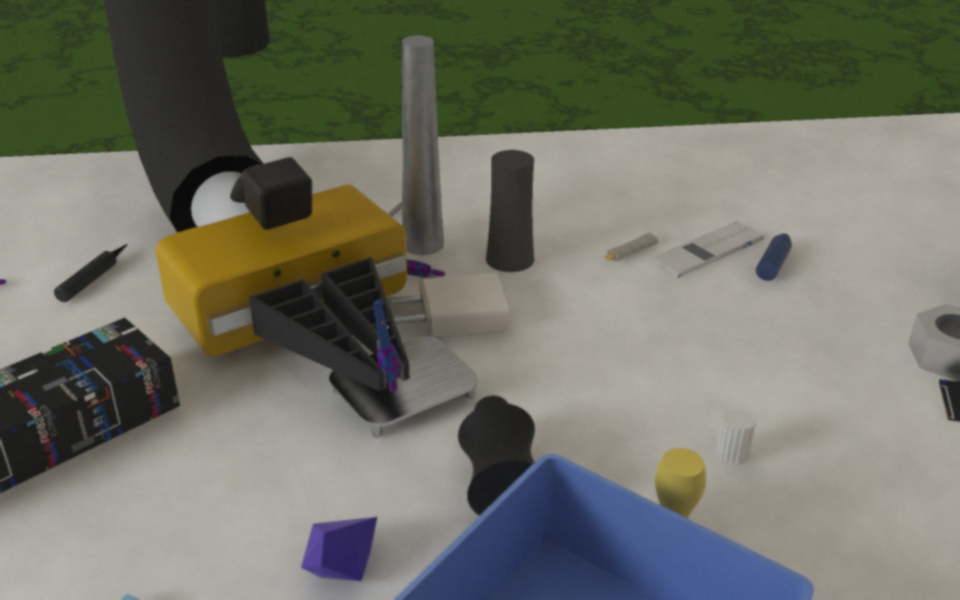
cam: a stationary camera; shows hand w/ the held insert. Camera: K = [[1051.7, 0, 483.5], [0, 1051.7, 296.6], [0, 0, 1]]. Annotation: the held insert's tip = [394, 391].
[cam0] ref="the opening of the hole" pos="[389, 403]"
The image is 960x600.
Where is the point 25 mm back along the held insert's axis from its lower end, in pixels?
[387, 356]
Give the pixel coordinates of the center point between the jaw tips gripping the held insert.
[394, 376]
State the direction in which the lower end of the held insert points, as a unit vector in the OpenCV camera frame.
[0.07, 0.72, 0.69]
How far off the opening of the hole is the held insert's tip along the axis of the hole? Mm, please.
8 mm
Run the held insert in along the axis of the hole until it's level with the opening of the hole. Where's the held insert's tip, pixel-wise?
[394, 403]
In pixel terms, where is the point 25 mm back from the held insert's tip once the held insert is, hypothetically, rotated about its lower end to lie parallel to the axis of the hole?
[392, 350]
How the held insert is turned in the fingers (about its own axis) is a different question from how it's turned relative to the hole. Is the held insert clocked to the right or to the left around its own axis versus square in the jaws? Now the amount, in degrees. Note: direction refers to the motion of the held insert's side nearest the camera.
Can't tell exactly from this view: probably between 26° left and 19° right. A closer look or another angle would help.
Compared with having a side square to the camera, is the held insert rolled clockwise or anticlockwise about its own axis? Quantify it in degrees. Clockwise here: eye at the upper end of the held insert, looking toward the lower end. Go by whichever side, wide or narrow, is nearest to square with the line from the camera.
Unclear from this view: somewhere between 4° clockwise and 40° anticlockwise. A closer look or another angle would help.
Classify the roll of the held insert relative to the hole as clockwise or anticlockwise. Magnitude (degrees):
Hard to tell from this view: somewhere between 29° clockwise and 16° anticlockwise. I'd look again from closer, or from another side.
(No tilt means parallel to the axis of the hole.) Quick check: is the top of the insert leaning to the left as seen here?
Yes.
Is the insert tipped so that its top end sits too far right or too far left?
left
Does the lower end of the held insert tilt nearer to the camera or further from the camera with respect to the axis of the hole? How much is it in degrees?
Further, 10°
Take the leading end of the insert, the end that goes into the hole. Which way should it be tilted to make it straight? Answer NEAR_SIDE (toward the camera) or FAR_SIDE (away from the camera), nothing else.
NEAR_SIDE
